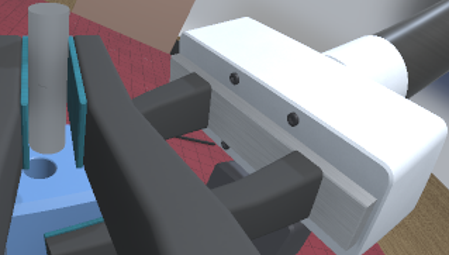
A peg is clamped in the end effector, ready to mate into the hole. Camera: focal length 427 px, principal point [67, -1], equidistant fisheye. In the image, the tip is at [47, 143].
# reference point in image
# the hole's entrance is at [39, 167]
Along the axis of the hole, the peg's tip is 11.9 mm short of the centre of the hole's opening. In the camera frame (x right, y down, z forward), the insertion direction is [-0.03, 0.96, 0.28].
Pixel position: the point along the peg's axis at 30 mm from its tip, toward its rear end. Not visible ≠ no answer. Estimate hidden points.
[48, 39]

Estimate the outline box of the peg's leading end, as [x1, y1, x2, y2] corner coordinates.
[29, 133, 65, 154]

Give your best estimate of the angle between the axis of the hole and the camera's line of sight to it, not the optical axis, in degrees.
50.9 degrees

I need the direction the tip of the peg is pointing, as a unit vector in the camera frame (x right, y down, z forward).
[-0.03, 0.96, 0.28]

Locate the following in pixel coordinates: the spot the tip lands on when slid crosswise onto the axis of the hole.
[39, 134]

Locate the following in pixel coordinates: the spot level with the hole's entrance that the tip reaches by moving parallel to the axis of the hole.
[46, 177]

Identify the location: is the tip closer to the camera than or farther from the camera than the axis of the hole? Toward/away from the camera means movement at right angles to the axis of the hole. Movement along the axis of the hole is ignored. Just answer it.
closer

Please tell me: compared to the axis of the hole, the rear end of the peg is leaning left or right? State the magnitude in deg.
0.0 degrees
